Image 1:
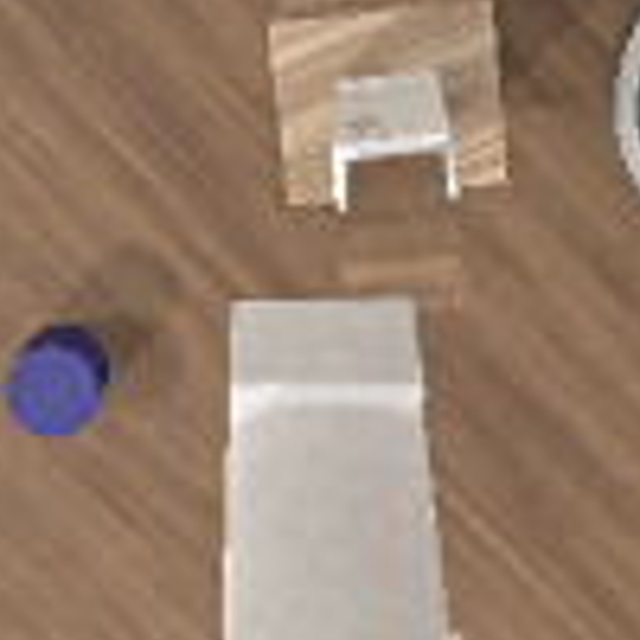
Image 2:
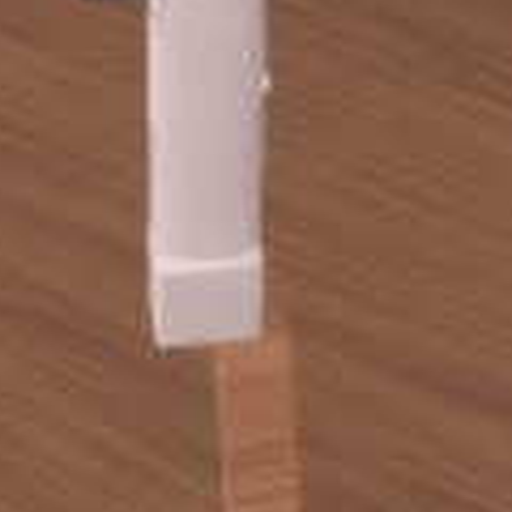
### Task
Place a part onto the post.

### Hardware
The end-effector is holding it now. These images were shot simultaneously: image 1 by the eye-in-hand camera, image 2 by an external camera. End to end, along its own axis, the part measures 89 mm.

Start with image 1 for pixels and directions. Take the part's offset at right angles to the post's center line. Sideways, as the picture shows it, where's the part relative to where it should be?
Too far left
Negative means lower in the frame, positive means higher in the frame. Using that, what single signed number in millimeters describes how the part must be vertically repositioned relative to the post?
+4 mm
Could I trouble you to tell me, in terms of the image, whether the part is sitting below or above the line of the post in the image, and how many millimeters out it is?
Below, 4 mm
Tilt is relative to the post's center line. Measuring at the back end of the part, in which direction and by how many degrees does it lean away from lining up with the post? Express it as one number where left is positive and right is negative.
-2°
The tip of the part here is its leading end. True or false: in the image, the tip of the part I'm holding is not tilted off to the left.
False
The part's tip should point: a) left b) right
b
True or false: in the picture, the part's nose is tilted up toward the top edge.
True
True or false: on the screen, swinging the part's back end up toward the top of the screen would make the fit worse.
False
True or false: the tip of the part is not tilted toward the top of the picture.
False
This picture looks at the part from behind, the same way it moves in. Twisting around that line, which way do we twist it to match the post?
Counterclockwise.
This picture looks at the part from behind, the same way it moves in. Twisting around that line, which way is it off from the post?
Clockwise.
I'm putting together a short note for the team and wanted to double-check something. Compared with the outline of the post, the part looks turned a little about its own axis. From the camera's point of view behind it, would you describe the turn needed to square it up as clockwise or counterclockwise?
Counterclockwise
